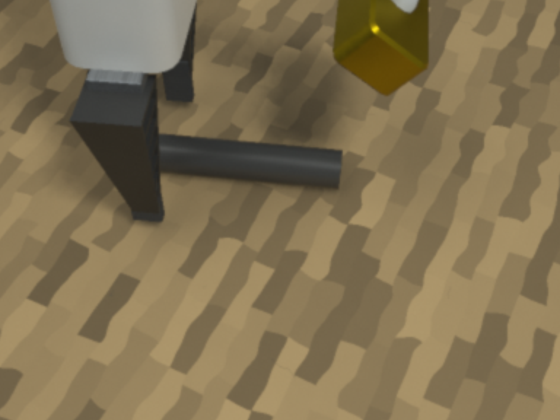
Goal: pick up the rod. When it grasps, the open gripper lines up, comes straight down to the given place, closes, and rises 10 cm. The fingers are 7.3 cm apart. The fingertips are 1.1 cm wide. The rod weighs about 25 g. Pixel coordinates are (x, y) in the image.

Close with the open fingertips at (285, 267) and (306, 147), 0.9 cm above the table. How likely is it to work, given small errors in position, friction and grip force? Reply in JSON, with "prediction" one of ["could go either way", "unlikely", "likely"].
{"prediction": "could go either way"}
